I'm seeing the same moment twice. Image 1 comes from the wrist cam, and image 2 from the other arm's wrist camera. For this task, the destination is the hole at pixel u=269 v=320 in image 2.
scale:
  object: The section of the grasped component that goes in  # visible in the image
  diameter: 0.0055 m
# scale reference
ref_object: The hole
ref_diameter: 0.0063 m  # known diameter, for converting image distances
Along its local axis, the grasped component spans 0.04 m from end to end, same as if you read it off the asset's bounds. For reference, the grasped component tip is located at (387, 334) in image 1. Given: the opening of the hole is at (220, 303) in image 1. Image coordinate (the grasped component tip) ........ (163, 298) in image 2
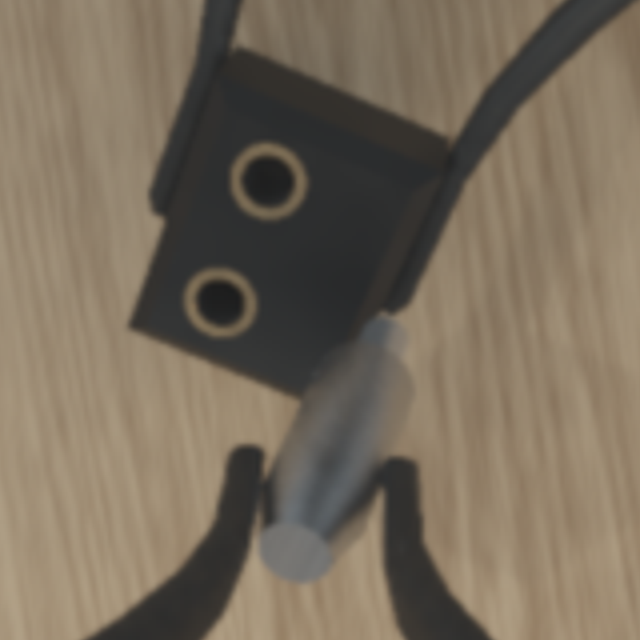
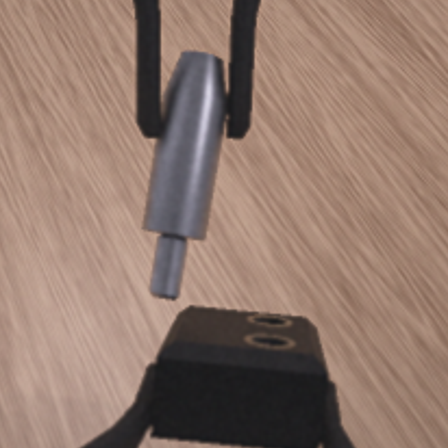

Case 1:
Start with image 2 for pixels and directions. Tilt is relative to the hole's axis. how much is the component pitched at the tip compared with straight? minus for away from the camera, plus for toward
+10°

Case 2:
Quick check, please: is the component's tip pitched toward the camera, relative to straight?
Yes

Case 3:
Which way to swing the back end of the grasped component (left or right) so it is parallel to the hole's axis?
Left

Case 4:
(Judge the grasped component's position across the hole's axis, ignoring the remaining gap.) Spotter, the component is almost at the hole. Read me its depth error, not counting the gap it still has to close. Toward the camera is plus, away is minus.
+5 mm

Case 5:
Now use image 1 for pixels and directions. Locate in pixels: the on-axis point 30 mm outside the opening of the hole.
(167, 418)

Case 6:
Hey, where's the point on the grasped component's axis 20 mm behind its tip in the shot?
(345, 433)

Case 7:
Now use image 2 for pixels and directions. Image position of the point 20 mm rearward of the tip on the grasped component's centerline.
(182, 181)

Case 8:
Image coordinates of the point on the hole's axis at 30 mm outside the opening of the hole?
(289, 147)

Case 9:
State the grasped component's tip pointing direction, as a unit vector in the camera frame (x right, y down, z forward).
[-0.17, 0.97, 0.17]

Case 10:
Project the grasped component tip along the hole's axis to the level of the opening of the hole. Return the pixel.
(162, 317)

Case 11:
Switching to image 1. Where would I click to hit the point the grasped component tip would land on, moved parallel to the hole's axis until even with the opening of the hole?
(389, 322)

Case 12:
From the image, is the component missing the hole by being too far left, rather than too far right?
No

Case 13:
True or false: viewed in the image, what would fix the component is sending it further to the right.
False

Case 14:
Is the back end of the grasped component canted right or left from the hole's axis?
Left

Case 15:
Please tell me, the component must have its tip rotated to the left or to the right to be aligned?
To the left.
